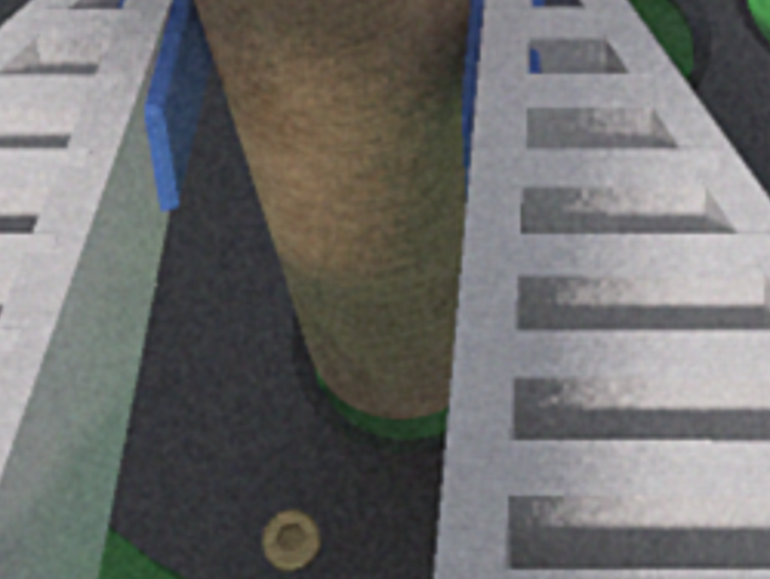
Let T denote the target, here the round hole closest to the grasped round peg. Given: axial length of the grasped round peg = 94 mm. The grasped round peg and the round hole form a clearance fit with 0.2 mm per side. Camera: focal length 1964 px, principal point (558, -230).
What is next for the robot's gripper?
It's lined up and straight, so slide it straight in.

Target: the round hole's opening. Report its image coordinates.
(409, 332)

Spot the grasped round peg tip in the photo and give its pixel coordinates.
(407, 325)

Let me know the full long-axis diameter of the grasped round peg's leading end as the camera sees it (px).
164 px

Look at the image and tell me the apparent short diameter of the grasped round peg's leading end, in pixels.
153 px

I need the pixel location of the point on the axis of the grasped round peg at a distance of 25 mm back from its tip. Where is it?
(387, 230)

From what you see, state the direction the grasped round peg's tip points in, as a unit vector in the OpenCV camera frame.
[0.01, 0.59, 0.80]

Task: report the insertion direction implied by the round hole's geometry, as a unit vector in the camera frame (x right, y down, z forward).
[0.02, 0.59, 0.81]

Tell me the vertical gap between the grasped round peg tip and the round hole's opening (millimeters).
2.0 mm

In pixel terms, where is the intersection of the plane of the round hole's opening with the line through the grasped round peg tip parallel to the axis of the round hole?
(408, 332)

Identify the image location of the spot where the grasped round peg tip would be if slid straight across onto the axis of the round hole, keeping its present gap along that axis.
(408, 325)
